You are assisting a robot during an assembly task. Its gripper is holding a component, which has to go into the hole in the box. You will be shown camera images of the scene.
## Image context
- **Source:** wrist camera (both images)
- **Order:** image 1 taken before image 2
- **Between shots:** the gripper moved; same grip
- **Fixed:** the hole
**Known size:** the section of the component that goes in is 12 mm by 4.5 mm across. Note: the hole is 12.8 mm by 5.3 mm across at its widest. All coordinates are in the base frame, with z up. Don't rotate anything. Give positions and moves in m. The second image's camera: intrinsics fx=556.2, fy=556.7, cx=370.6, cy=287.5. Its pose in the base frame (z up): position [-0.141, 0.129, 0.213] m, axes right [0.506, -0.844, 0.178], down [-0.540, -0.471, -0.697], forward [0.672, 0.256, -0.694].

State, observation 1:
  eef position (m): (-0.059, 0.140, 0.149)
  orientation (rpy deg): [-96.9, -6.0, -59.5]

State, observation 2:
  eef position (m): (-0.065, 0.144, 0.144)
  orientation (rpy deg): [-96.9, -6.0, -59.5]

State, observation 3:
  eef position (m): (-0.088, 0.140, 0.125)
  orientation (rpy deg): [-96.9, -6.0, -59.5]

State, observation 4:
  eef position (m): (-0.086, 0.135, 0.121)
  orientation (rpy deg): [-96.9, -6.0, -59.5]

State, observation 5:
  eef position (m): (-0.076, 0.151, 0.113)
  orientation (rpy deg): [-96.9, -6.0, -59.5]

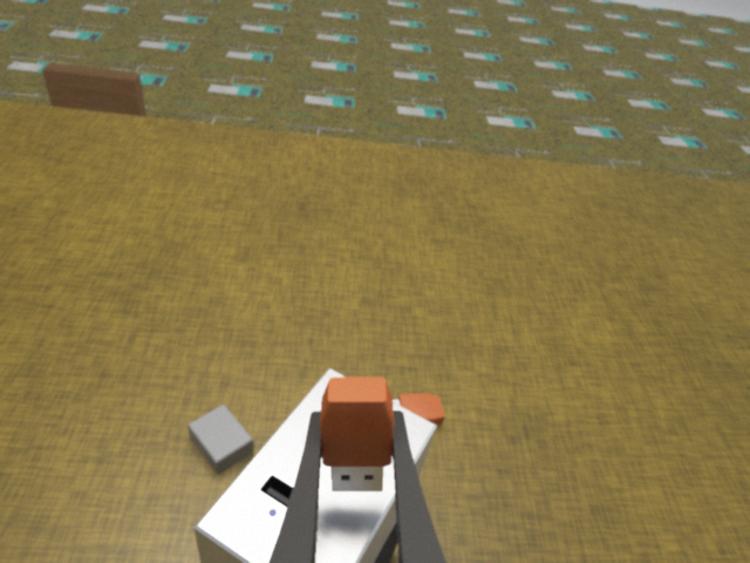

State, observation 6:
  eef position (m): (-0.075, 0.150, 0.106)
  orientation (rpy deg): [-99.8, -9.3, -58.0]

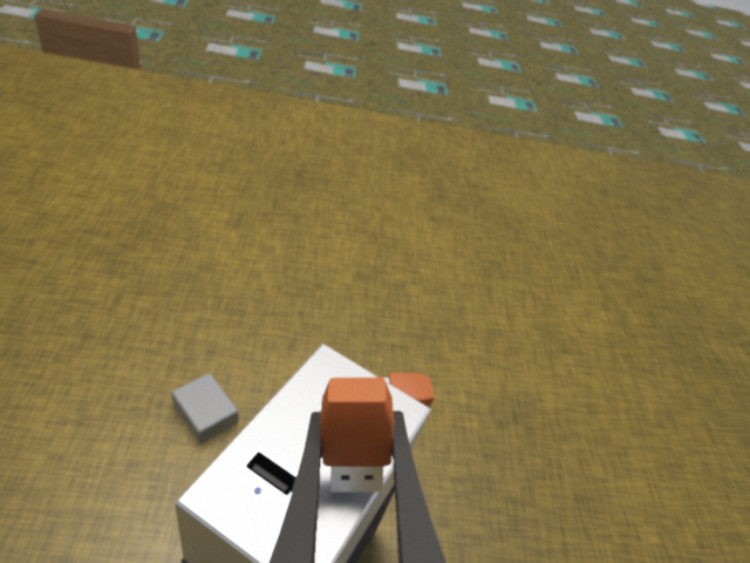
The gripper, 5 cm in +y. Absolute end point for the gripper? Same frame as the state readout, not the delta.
(-0.075, 0.200, 0.106)
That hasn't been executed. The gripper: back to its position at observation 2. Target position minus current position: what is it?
(0.010, -0.006, 0.038)
